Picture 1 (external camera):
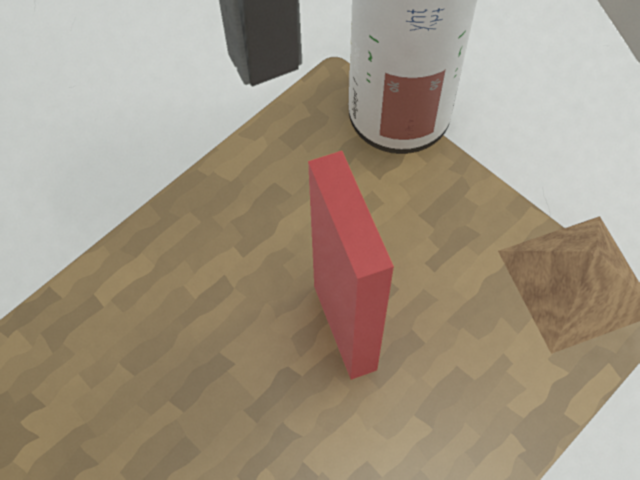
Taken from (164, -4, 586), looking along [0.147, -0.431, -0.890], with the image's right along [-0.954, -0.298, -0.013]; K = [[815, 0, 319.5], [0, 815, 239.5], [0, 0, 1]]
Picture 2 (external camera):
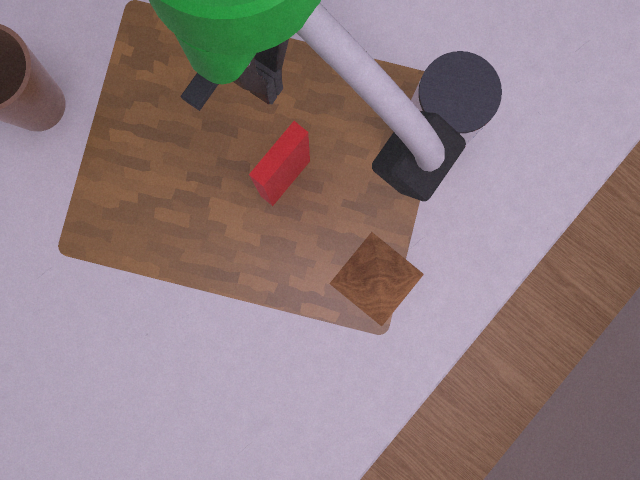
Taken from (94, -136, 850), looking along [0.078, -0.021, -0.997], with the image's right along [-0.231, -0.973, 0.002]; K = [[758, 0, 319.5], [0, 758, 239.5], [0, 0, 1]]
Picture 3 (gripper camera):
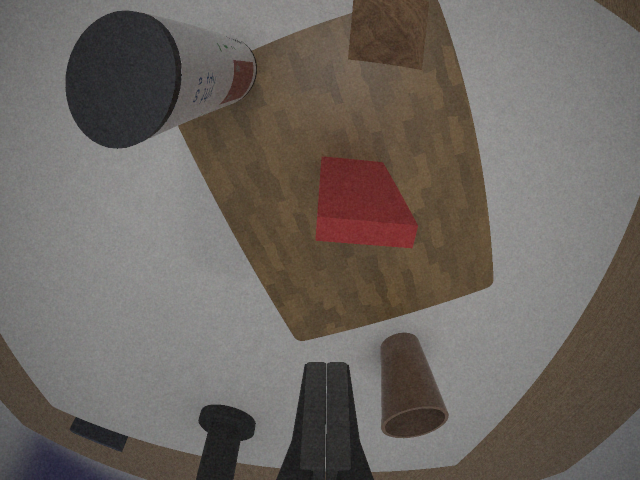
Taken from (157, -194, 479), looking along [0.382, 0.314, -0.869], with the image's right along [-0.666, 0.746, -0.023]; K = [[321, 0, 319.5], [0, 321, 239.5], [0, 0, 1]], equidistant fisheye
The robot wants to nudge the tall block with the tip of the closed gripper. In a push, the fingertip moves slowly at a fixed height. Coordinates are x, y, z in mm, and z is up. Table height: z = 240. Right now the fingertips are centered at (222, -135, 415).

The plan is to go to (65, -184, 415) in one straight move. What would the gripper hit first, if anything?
Nothing
